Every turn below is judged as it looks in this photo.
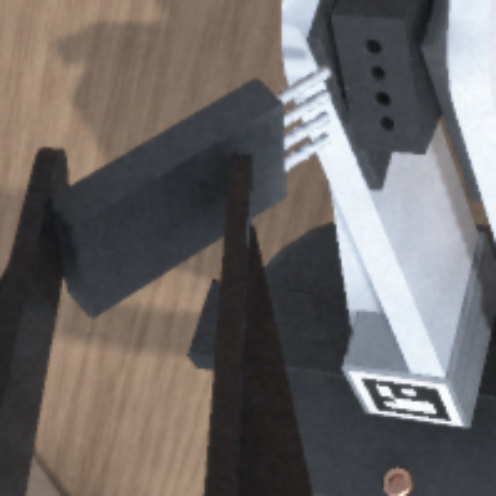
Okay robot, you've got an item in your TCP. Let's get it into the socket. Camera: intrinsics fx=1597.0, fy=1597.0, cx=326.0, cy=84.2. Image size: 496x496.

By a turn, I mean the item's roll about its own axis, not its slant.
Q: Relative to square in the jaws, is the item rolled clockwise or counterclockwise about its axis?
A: counterclockwise
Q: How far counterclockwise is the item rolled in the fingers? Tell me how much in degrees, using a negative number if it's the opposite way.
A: 4
